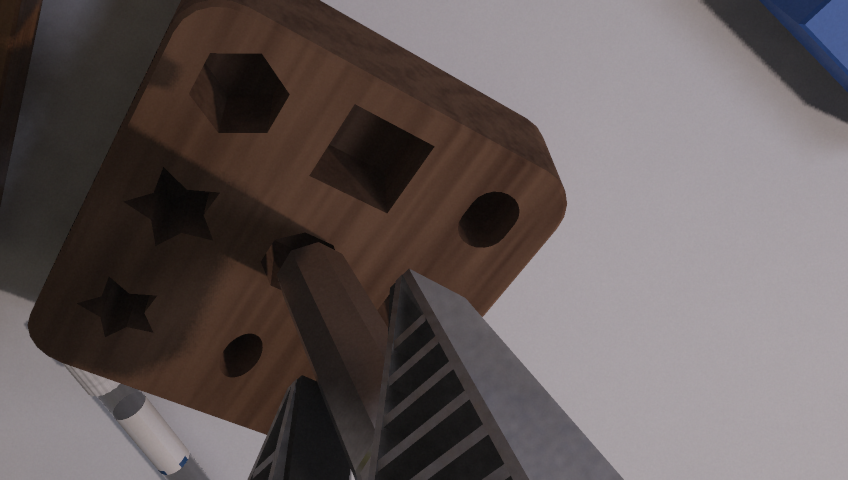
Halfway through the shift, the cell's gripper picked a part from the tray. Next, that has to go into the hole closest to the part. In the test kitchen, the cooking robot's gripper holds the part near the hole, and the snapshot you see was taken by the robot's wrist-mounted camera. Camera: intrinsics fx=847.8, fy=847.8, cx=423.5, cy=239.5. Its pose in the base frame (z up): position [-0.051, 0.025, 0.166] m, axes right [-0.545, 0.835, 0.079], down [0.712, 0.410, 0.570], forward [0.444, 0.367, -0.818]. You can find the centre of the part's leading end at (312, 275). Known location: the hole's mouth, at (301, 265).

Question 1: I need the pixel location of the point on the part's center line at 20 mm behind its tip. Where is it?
(334, 318)
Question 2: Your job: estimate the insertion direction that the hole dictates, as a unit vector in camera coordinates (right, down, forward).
[-0.08, -0.57, 0.82]
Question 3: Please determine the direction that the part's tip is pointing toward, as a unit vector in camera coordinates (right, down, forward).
[-0.30, -0.34, 0.89]
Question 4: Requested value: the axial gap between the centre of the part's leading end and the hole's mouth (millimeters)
5.4
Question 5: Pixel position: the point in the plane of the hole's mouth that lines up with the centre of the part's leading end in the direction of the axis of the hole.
(313, 259)
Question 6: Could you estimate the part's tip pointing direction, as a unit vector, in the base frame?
[0.32, -0.07, -0.95]
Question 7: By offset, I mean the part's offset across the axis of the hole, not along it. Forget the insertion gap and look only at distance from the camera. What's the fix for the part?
Move it away from the camera.
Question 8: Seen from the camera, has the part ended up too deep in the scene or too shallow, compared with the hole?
Too shallow
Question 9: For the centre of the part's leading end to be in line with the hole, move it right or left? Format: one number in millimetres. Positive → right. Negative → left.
-2.3
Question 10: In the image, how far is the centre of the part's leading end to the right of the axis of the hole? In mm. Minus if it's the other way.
2.3
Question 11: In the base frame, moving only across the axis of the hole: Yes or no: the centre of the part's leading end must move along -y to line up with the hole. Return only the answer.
yes
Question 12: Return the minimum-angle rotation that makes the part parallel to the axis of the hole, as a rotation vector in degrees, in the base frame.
[4, 19, 0]
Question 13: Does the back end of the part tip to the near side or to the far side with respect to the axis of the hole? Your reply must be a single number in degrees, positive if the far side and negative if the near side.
-15
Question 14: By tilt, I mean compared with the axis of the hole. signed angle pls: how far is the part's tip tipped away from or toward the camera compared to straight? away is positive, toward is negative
+15°
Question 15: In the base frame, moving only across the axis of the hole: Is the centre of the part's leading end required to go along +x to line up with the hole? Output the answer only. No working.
yes
